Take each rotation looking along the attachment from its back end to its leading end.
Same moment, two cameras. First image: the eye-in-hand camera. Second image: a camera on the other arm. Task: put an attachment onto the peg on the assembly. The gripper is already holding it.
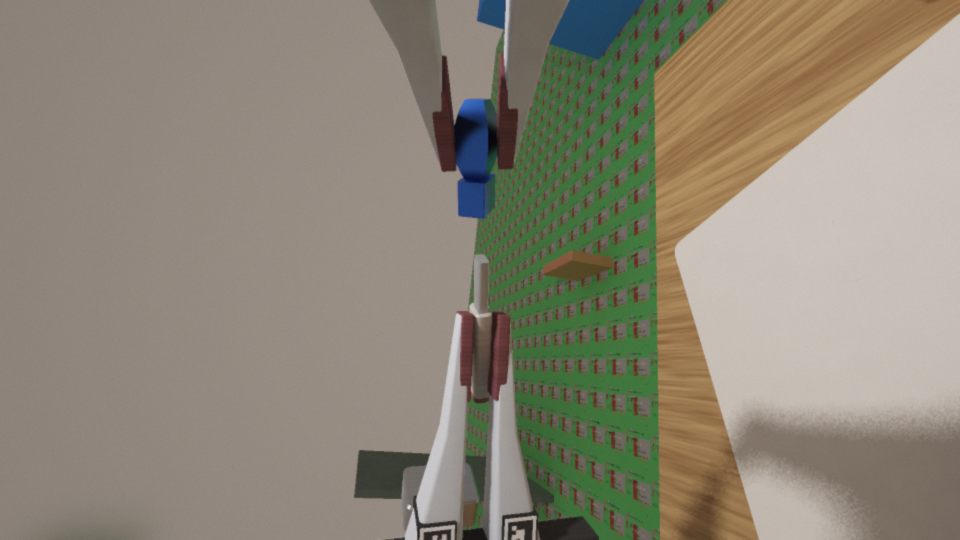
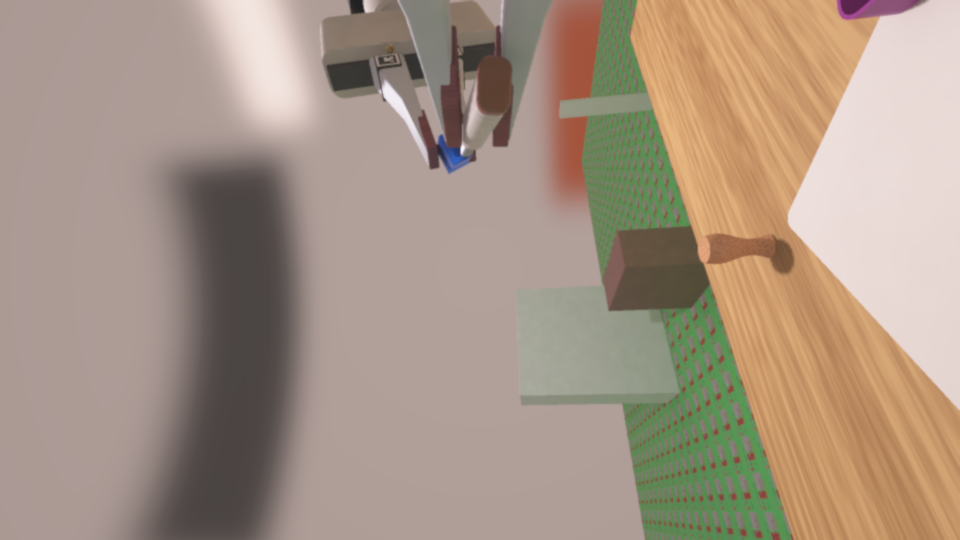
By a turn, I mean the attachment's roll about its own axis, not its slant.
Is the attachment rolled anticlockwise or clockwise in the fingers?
Clockwise
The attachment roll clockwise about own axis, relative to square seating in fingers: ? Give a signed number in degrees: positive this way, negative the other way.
17
